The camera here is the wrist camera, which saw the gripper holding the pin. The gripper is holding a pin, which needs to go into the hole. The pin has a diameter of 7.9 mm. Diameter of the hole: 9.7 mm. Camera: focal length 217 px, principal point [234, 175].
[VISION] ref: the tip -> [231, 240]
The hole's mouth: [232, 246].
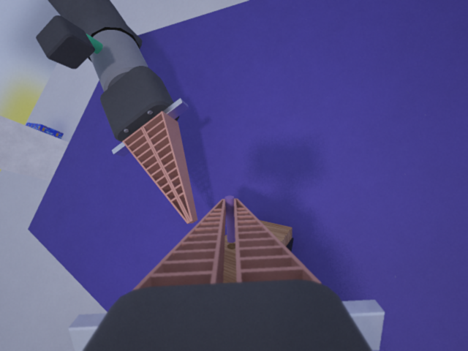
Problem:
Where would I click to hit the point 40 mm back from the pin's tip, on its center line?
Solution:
[229, 198]
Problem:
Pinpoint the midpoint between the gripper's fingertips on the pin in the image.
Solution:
[229, 204]
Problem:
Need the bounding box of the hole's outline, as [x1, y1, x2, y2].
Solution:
[226, 243, 237, 249]
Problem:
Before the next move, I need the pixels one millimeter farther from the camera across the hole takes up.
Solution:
0.6
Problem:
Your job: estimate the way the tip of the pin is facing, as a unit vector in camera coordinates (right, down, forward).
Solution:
[0.04, 0.97, 0.26]
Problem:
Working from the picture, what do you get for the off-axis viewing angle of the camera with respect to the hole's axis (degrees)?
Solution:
58°
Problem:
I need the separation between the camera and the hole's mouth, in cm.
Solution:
20.6 cm
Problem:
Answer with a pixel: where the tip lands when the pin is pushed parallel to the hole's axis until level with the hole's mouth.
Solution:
[232, 246]
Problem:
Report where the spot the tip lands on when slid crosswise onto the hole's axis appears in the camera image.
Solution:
[232, 240]
